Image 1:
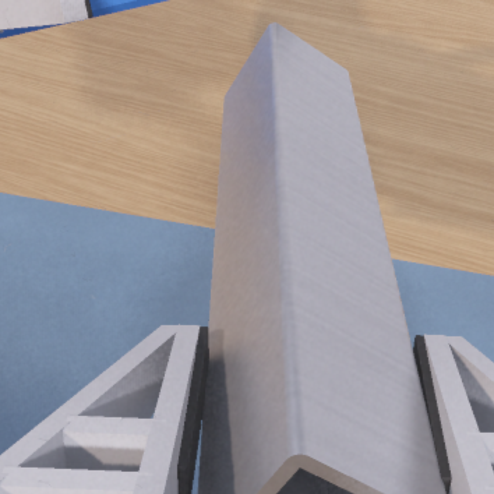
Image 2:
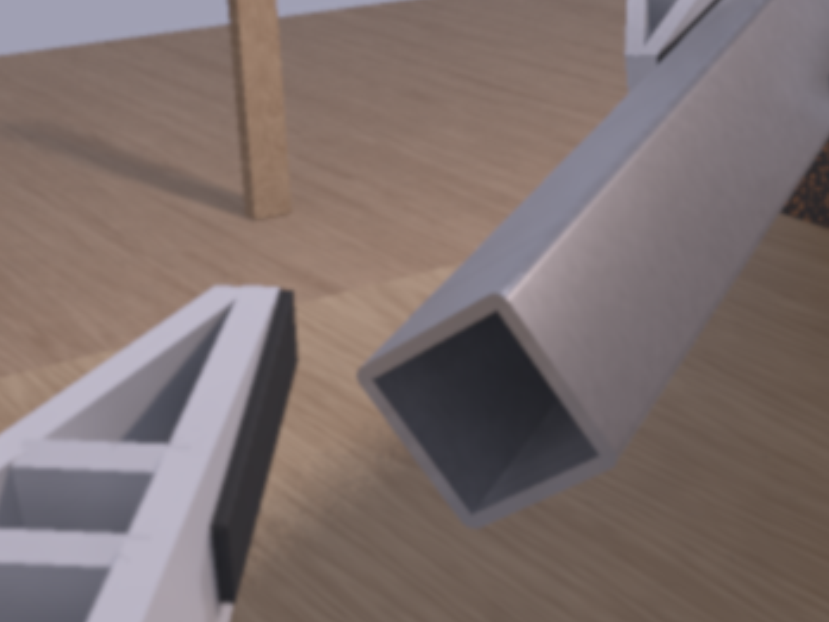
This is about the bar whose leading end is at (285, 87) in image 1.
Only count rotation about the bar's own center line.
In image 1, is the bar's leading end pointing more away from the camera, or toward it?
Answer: Away

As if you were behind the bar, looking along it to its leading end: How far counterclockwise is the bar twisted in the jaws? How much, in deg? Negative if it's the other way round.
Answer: -31

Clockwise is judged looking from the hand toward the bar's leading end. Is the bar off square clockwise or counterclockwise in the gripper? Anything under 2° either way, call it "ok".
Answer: Clockwise

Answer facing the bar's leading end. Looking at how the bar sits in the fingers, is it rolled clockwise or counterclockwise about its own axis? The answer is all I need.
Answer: Counterclockwise

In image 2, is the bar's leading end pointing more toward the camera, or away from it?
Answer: Toward
